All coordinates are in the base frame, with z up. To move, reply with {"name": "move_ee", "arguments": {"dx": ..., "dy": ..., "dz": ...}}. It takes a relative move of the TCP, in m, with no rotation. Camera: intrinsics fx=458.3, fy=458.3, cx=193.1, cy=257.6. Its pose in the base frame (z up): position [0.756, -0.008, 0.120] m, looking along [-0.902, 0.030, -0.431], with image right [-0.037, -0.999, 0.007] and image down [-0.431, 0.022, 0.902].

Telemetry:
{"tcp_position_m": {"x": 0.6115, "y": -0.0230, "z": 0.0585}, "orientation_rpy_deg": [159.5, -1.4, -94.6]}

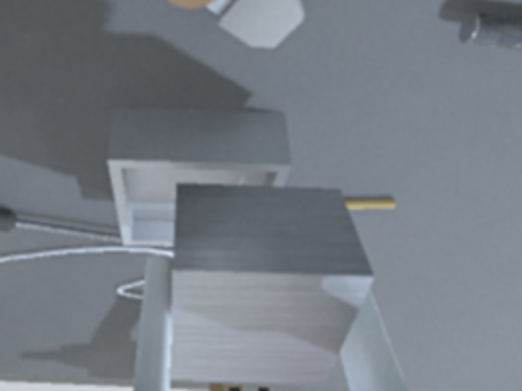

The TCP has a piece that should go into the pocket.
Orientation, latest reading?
[159.5, -1.4, -94.6]
